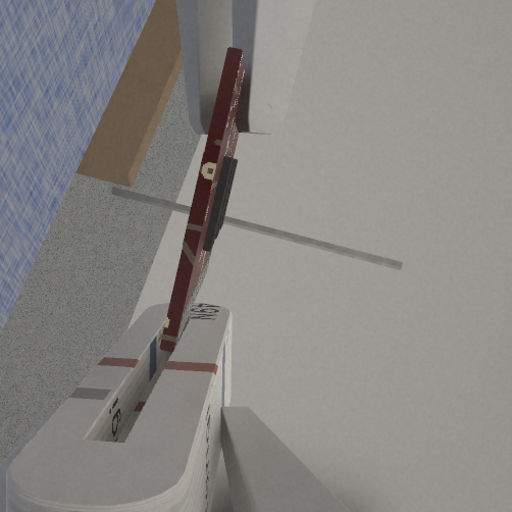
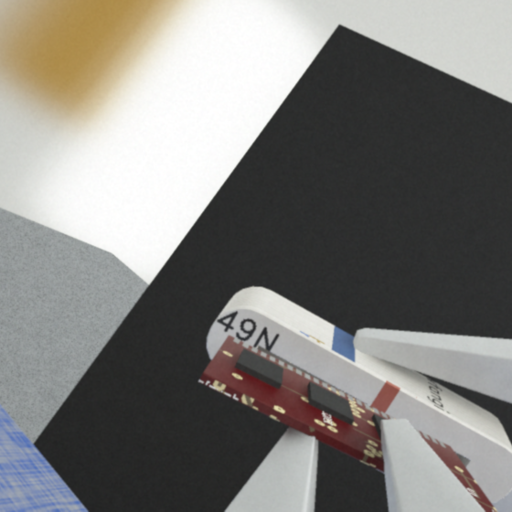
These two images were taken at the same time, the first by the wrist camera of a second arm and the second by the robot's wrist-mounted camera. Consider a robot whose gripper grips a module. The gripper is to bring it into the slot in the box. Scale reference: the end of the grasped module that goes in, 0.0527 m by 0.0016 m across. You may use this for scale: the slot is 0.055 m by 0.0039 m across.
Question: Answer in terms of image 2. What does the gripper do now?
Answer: Tilt the module's rear end 6° left and 11° away from the camera, pivoting on its leading end. Move the module 4.9 mm right and 7.2 mm away from the camera. Then push it straight in.

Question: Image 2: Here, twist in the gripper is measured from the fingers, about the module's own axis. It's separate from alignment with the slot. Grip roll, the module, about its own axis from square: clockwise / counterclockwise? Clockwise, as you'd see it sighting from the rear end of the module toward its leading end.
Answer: clockwise
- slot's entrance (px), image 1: [153, 358]
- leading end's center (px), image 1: [189, 301]
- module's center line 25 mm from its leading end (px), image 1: [227, 136]
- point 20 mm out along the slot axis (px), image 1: [155, 215]
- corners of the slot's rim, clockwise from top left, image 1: [170, 313], [191, 314], [123, 441], [84, 438]
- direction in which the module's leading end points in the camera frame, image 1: [-0.22, 0.97, 0.11]
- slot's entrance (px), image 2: [363, 412]
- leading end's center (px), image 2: [340, 395]
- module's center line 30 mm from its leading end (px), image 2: [354, 446]
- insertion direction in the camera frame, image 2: [-0.03, -0.21, 0.98]
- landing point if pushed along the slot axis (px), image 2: [341, 381]
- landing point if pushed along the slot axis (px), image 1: [188, 345]

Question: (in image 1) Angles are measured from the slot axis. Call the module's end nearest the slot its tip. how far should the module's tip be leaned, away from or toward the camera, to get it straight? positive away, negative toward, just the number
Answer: -2°

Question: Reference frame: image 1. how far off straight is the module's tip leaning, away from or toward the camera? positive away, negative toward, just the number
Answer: +2°
